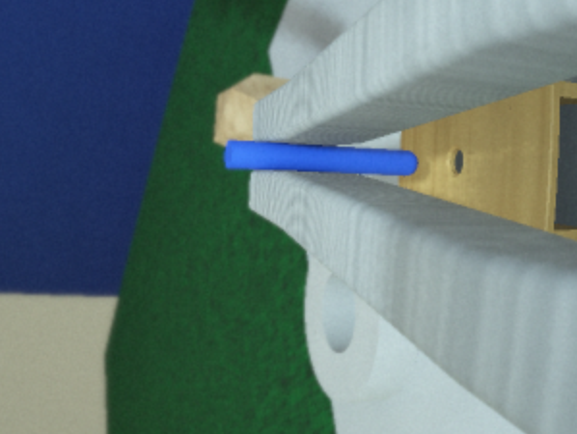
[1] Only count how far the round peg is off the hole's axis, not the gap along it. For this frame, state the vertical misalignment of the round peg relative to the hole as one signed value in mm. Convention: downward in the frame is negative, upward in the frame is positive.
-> -1 mm
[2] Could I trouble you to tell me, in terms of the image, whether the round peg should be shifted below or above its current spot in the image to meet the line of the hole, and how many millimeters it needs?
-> Above, 1 mm
